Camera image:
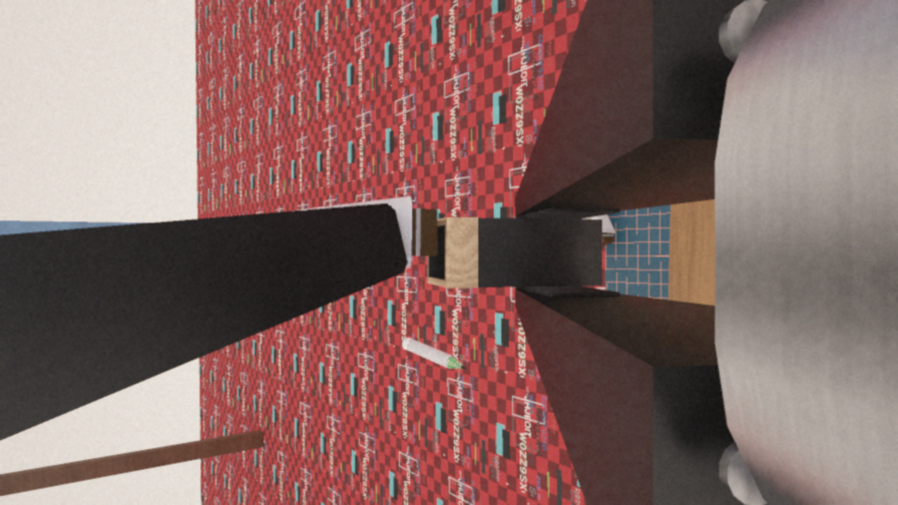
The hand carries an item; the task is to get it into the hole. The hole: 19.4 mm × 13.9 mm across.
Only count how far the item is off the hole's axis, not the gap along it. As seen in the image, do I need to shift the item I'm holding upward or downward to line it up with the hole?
downward
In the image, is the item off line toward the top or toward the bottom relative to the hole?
Toward the top
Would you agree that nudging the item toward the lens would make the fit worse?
Yes
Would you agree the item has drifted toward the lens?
Yes
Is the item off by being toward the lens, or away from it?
Toward the lens, 1.9 mm.
